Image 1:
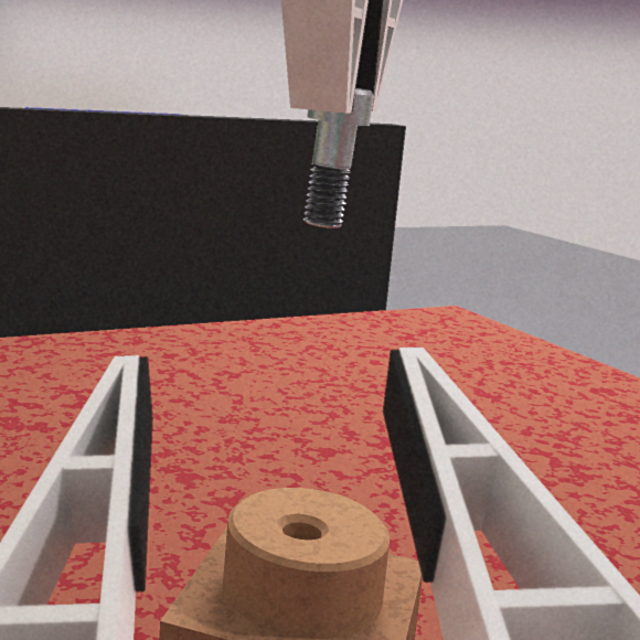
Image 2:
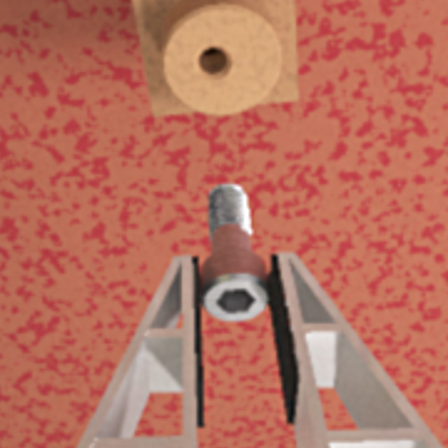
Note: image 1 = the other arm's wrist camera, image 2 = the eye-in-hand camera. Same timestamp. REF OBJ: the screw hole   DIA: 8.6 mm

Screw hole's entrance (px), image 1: (302, 526)
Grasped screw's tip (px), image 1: (322, 223)
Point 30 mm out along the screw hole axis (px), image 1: (315, 395)
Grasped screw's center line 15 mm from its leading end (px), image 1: (333, 150)
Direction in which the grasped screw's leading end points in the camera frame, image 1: [-0.13, 0.97, 0.21]
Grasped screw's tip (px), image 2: (226, 197)
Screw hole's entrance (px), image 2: (212, 63)
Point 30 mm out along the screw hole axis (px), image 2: (218, 115)
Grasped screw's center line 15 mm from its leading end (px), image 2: (230, 249)
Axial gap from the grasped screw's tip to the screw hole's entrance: 66.4 mm
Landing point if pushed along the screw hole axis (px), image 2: (211, 57)
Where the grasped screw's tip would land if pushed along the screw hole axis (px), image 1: (294, 524)
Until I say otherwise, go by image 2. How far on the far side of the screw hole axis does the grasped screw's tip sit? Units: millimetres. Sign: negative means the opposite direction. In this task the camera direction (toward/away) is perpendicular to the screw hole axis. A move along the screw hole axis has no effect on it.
-1.9
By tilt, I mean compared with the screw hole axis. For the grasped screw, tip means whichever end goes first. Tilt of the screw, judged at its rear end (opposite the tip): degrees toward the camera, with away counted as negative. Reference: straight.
-3°
